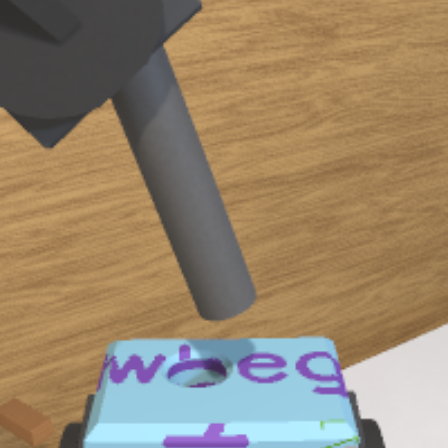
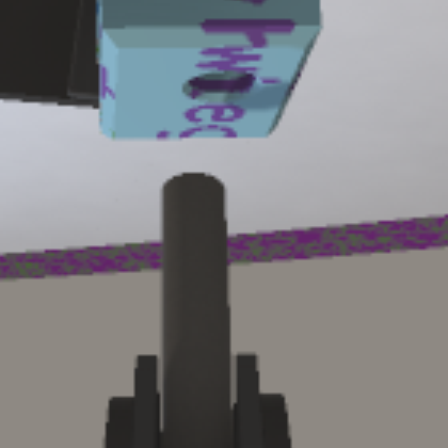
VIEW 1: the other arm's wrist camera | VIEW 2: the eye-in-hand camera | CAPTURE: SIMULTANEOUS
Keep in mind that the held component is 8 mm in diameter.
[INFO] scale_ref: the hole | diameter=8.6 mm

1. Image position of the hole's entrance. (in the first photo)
(196, 368)
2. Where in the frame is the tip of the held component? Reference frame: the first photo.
(227, 303)
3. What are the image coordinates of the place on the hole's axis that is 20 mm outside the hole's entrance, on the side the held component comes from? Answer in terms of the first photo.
(192, 236)
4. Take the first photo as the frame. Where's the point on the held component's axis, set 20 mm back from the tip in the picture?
(173, 165)
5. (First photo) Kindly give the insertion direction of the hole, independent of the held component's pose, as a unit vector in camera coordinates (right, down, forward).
[0.04, 0.93, 0.37]
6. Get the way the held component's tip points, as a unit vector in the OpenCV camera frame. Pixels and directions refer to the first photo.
[0.35, 0.85, 0.39]
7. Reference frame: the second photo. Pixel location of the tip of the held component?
(193, 190)
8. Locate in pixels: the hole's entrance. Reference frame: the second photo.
(223, 87)
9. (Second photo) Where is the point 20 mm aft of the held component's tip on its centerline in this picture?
(196, 332)
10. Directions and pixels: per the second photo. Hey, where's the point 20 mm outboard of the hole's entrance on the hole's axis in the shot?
(232, 241)
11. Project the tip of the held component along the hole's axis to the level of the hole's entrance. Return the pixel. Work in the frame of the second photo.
(188, 100)
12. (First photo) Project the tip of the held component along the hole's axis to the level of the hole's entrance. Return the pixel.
(228, 382)
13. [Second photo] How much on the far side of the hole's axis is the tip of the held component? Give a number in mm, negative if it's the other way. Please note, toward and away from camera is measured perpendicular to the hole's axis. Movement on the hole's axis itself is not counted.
3.9
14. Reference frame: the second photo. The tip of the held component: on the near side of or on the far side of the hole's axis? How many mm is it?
3.9 mm to the far side
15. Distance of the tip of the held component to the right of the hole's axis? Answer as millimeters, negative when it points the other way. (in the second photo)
-4.5
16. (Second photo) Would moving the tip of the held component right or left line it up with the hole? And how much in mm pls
4.5 mm right
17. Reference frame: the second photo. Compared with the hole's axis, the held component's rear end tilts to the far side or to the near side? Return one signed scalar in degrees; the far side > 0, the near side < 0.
-18
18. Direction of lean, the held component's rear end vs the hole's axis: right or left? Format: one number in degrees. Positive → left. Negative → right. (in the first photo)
18
